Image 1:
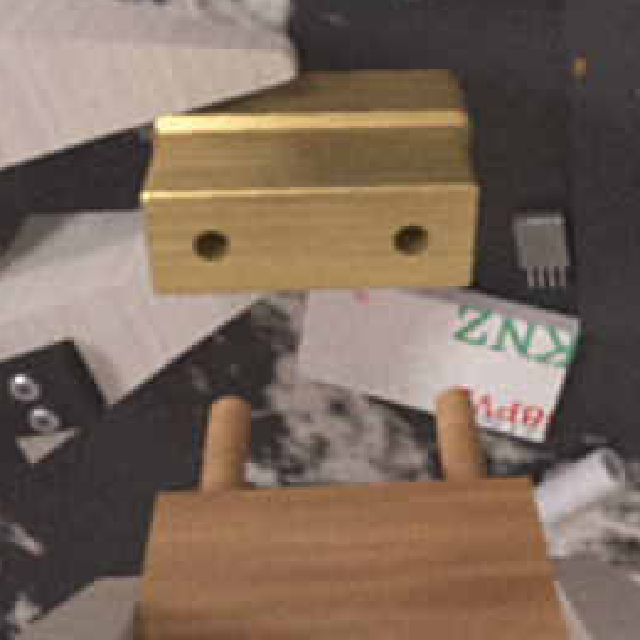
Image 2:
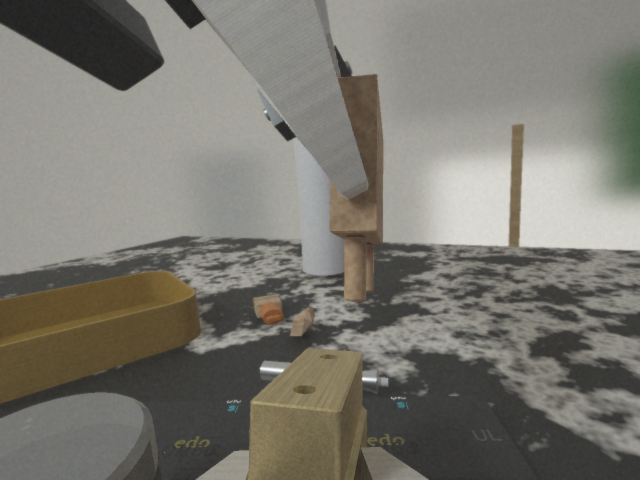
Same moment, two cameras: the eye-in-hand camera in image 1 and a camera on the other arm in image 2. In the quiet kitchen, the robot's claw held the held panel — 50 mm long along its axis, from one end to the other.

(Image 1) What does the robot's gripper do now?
Move the held panel 3.9 mm left and 10.4 mm to the near side. Then push it straight in.

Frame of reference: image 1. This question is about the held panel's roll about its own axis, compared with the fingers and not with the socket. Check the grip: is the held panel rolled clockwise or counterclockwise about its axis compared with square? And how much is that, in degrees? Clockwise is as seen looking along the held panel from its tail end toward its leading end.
0 degrees
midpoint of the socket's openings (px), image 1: x=312, y=243
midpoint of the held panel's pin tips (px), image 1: x=342, y=403
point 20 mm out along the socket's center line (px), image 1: x=311, y=348
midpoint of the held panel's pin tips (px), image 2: x=360, y=295
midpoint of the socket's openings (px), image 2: x=318, y=370
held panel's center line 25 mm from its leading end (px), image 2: x=361, y=204
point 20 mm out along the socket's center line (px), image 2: x=320, y=293
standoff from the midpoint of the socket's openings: 19.5 mm
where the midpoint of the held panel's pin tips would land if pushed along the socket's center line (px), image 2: x=360, y=369
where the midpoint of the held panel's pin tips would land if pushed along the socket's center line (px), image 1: x=339, y=297

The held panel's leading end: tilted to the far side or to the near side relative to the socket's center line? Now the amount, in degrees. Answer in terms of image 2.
0 degrees

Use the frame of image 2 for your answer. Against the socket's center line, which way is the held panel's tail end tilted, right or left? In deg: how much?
0 degrees
